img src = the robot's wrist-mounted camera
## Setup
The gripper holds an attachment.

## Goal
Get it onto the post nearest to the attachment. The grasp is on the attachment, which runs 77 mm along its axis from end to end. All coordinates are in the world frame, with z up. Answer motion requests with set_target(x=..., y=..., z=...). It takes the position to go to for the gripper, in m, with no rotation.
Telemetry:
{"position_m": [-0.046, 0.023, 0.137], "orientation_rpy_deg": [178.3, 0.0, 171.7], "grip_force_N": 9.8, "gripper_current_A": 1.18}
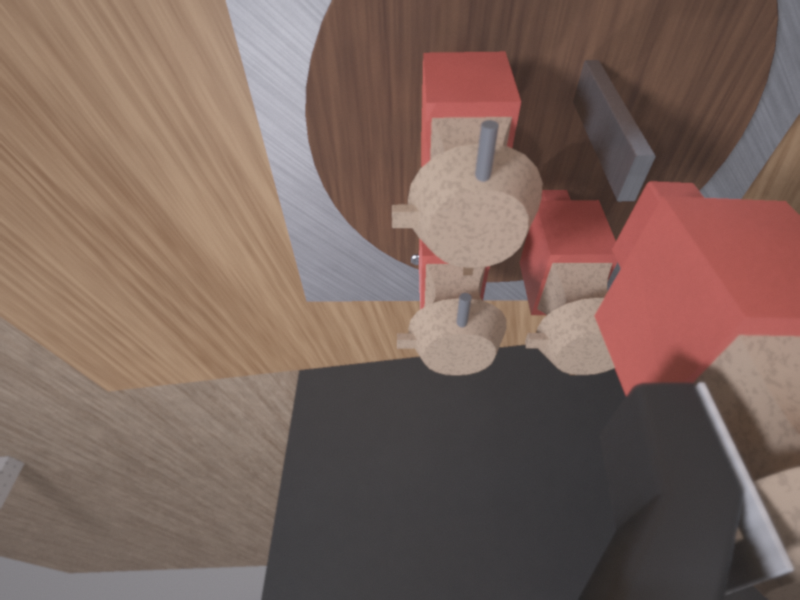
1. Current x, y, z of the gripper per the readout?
[-0.046, 0.023, 0.137]
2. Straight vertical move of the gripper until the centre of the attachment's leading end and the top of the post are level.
set_target(x=-0.046, y=0.023, z=0.116)
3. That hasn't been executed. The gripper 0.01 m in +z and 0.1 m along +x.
set_target(x=0.054, y=0.023, z=0.147)
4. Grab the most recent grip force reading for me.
9.8 N
